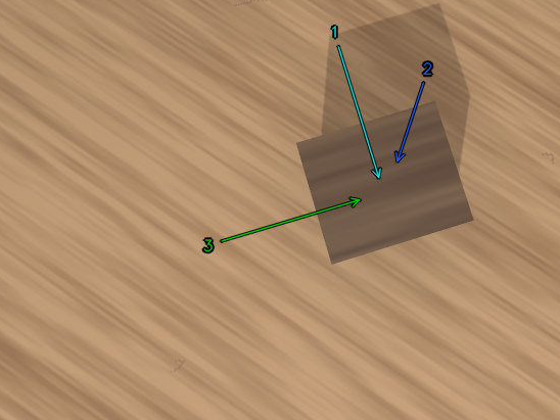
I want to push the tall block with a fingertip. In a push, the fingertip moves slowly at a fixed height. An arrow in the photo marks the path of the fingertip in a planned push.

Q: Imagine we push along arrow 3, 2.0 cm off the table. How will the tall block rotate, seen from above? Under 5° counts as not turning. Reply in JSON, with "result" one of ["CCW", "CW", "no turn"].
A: {"result": "no turn"}
